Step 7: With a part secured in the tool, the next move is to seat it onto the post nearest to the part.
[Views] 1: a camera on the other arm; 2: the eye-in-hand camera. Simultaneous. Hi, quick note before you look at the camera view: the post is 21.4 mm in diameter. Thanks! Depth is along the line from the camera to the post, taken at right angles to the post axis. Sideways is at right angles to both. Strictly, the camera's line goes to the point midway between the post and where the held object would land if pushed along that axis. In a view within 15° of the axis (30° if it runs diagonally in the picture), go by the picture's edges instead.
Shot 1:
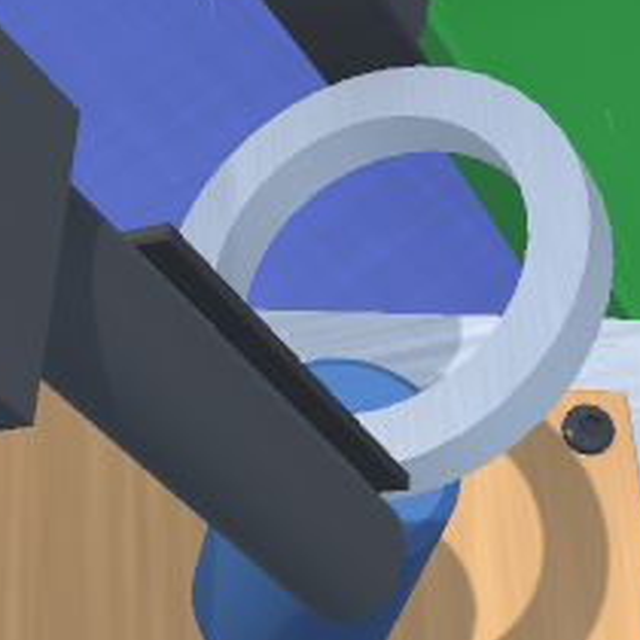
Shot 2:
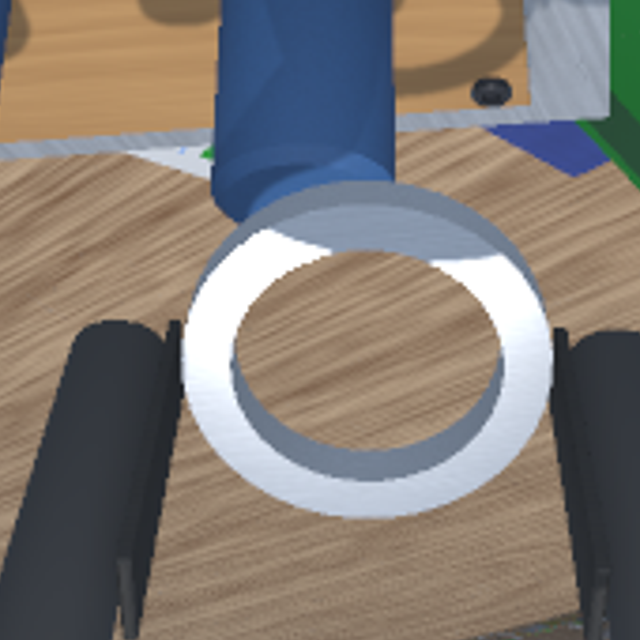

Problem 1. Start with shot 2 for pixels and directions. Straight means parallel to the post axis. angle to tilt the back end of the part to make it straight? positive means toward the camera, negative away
-34°
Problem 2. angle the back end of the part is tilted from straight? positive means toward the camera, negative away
+34°
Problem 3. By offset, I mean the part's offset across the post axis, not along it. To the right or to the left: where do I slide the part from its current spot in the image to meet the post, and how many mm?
To the left, 7.3 mm
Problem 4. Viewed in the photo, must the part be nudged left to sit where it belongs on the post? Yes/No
Yes
